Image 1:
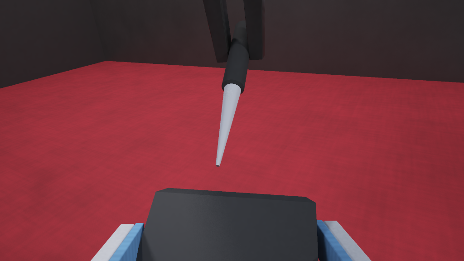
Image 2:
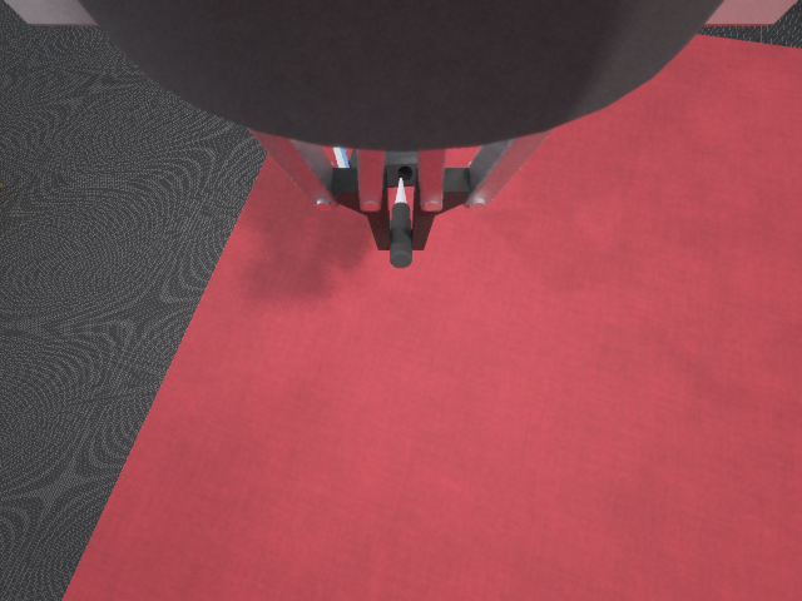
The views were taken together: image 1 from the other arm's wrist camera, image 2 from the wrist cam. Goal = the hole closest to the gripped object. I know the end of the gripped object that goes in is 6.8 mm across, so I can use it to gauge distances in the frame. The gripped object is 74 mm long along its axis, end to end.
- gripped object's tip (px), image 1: [217, 165]
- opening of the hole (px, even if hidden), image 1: [205, 197]
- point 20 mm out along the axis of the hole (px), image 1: [215, 143]
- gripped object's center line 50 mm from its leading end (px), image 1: [237, 62]
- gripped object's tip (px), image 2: [400, 179]
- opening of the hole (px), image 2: [405, 173]
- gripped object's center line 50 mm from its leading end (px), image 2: [400, 227]
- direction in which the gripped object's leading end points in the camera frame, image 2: [0.00, -0.73, 0.68]
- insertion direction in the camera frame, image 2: [-0.01, -0.74, 0.68]
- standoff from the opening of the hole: 10.4 mm
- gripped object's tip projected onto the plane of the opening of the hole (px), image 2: [400, 171]
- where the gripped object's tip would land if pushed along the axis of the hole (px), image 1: [212, 195]
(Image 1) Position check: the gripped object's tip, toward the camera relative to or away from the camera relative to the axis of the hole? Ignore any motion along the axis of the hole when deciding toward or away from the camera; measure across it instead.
toward
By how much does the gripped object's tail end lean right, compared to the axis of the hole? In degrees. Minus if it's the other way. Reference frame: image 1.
+1
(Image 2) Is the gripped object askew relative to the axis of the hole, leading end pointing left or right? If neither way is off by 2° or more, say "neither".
neither
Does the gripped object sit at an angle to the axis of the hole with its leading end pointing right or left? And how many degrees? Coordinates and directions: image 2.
right, 1°
